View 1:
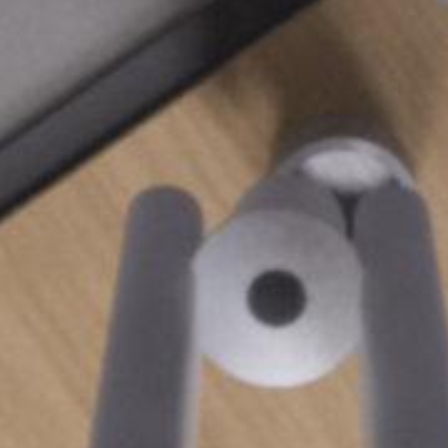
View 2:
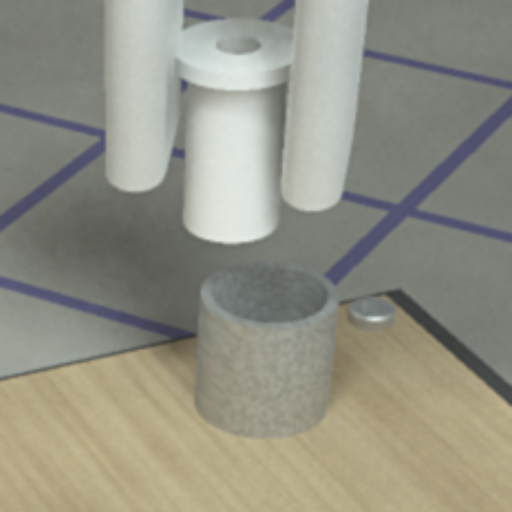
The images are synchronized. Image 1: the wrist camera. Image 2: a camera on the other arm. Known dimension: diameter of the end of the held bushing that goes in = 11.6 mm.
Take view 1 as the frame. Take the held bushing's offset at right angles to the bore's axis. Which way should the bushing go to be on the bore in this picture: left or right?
right
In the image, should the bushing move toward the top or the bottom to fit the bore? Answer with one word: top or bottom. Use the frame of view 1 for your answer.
bottom
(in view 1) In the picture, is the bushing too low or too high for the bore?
It's too high in the picture.
